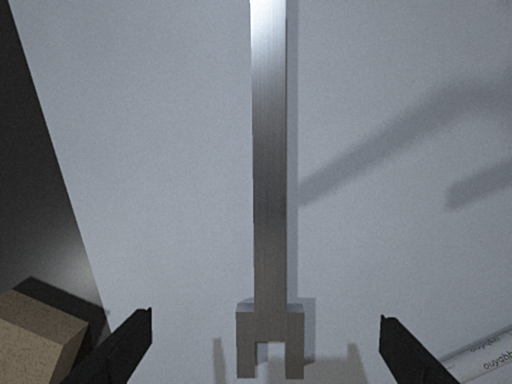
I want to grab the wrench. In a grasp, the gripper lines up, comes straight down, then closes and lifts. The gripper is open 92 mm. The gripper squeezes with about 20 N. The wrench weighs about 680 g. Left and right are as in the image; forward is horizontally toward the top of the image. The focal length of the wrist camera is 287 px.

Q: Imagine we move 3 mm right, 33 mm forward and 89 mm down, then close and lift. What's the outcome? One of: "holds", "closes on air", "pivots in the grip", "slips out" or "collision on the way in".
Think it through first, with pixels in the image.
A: Open fingertips: (204, 210) and (335, 213)
Their height above the table: 8 mm
Way in: clear.
The fingers overlap it by 5 mm from their tips.
Width at the pads: 21 mm
Once gripped, the pads press on it head-on.
Weight: about 680 g
Center of mass: (269, 213), 2 mm horizontally from the middle of where it's gripped
The pads can hold that.
Answer: holds

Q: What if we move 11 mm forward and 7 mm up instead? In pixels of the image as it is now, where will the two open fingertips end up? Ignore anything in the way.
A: (143, 307) and (388, 315)

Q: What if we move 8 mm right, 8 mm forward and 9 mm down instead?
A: (177, 296) and (390, 303)

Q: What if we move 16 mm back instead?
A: (153, 360) and (377, 369)

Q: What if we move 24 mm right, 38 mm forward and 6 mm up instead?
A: (205, 238) and (458, 244)

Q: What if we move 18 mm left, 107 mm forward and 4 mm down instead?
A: (102, 57) and (340, 57)
